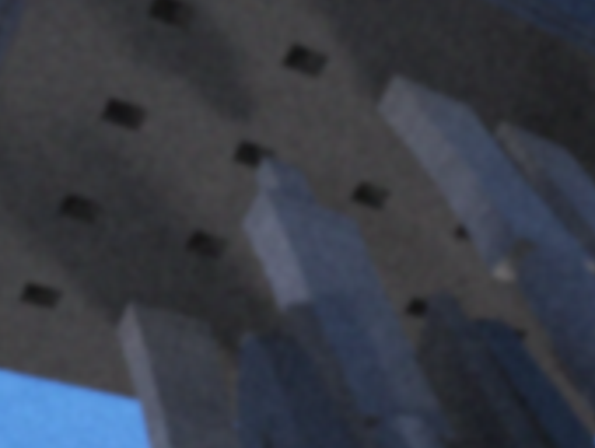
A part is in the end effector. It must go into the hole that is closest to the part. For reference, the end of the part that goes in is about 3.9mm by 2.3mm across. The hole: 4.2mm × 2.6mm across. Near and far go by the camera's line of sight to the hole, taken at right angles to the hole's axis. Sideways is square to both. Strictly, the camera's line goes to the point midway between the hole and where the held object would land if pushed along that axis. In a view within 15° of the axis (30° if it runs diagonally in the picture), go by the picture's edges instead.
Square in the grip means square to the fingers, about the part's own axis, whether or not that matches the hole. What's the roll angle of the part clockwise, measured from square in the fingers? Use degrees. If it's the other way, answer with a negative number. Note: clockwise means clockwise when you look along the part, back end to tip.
+22
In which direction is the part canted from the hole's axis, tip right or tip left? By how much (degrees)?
2 degrees right
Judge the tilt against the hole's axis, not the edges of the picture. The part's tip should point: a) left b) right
a
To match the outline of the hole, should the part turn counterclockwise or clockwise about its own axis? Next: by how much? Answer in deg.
1 degree counterclockwise
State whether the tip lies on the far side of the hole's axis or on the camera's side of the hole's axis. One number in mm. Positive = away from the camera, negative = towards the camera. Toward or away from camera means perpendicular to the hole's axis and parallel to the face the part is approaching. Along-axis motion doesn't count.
-1.1
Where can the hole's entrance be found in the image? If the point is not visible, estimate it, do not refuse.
(254, 156)
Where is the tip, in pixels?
(277, 171)
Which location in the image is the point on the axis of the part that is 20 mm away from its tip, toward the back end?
(331, 294)
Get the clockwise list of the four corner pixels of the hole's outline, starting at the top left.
(242, 139), (277, 151), (266, 172), (230, 160)
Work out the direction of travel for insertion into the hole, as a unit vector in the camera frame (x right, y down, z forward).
[-0.15, -0.63, 0.76]
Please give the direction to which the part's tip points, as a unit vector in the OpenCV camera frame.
[-0.11, -0.62, 0.77]
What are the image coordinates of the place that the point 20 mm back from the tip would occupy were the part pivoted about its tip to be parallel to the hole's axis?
(340, 295)
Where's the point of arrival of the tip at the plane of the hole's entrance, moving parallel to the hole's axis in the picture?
(262, 142)
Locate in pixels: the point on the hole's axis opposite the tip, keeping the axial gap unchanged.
(269, 185)
